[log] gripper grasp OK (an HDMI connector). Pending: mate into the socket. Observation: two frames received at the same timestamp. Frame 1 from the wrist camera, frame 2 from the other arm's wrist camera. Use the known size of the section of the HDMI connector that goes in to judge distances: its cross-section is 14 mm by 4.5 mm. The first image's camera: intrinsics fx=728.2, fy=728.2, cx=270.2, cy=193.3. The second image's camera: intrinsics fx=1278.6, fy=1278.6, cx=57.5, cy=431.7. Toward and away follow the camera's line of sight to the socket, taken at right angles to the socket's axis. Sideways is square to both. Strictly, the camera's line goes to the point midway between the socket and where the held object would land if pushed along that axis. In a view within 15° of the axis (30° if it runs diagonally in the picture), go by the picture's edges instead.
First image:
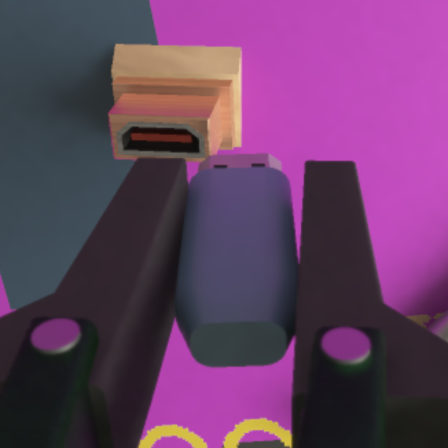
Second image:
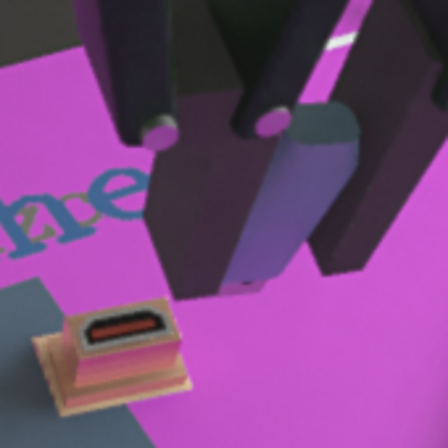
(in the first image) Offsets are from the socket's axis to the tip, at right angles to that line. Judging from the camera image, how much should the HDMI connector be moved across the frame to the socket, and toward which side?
14 mm toward the left
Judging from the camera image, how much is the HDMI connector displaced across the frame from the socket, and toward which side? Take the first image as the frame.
14 mm toward the right
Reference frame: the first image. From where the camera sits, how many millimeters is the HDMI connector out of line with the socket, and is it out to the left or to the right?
14 mm, to the right
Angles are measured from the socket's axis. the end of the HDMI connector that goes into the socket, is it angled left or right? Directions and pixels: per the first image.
left
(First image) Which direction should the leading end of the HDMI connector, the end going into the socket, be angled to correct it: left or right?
right
